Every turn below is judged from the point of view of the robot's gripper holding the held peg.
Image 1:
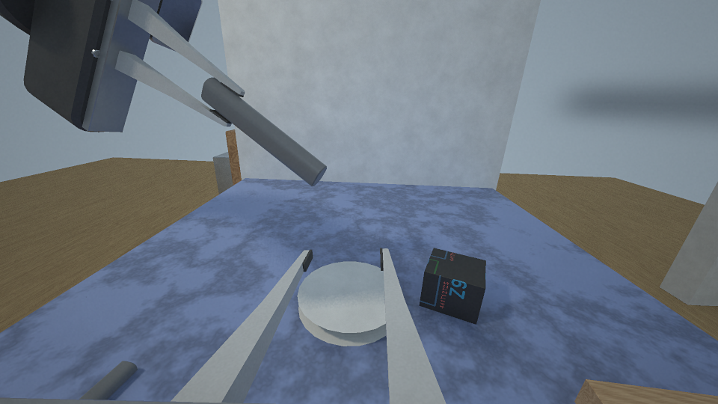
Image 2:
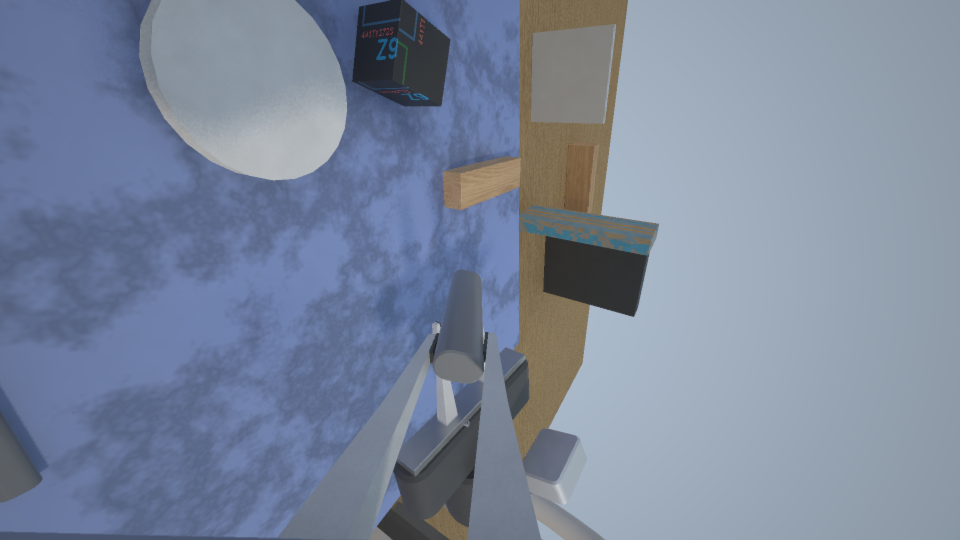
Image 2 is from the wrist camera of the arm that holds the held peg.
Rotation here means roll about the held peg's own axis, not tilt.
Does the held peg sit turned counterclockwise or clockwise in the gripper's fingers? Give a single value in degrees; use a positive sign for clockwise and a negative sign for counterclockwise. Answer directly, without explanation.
15.9
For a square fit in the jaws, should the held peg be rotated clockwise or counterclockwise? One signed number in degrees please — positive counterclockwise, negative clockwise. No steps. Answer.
15.9
